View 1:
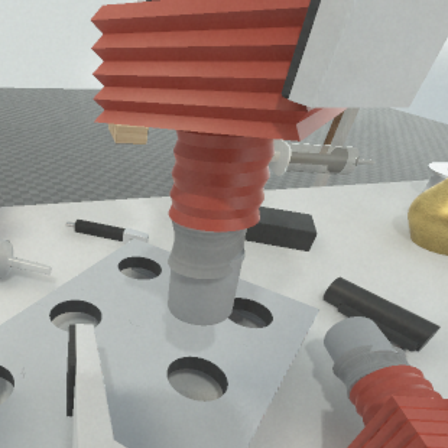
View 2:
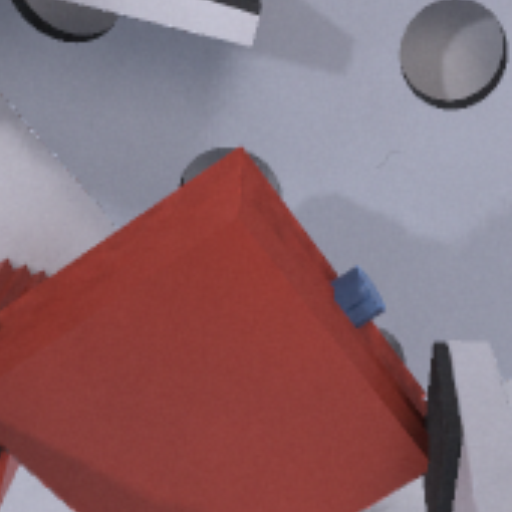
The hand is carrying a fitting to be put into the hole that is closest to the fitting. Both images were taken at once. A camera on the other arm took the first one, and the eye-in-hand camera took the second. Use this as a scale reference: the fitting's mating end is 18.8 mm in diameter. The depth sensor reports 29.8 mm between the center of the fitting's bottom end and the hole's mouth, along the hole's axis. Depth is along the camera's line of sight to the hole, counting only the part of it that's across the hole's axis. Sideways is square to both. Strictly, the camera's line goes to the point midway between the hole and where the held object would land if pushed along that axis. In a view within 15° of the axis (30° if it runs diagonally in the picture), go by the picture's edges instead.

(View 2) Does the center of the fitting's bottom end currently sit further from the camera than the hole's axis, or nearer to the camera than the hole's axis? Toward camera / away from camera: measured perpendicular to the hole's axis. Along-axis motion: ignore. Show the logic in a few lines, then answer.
View 2: tip at [224, 229], hole at [231, 196]
View 1: tip at [199, 308], hole at [197, 377]
Let g be the gap along the axis, d the offset away from view 2's camera, and s the offset to the right in view 2
s ≈ 0.4 mm
In view 2 it looks 6.1 mm out along the axis: 0.4 g + 0.92 d = 6.1
In view 1 it looks 19.9 mm out along the axis: 0.72 g + 0.3 d + 0.63 s = 19.9
Solving: g = 30.0 mm, d = -6.4 mm
So: Nearer
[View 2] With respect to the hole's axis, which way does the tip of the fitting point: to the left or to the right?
Left
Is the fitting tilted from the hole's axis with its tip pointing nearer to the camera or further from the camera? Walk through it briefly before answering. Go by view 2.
If it were straight, the fitting would be seen about 25° from end-on
It's seen about 21° from end-on
Its tail end leans 25 - 21 = 4° nearer to the camera, so its tip points further from the camera
So: Further
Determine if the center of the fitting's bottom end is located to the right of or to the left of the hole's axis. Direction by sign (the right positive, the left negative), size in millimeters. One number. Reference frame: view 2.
0.4
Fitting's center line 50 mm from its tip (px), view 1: [227, 116]
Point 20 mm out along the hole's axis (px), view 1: [211, 334]
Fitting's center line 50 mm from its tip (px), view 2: [216, 361]
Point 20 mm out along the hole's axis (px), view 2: [220, 236]
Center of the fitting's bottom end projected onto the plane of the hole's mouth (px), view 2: [240, 170]
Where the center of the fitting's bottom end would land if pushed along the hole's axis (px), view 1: [179, 376]
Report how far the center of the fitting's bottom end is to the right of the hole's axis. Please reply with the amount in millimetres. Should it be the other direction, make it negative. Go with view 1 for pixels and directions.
-5.9
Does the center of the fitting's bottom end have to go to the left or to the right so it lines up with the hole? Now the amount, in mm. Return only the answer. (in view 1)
Right, 5.9 mm
